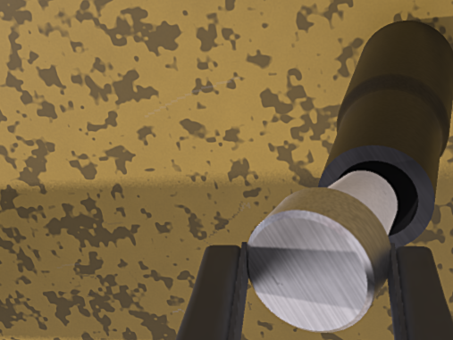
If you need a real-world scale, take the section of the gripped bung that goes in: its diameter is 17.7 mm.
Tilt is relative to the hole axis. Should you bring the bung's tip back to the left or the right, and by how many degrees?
The left, 12°
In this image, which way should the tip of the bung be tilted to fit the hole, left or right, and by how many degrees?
Left, 12 degrees
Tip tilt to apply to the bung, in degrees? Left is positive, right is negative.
+12°
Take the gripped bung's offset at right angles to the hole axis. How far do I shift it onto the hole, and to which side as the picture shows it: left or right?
1.9 mm to the right
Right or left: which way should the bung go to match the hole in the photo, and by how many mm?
Right, 1.9 mm
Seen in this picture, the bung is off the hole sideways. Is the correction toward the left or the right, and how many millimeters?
Toward the right, 1.9 mm
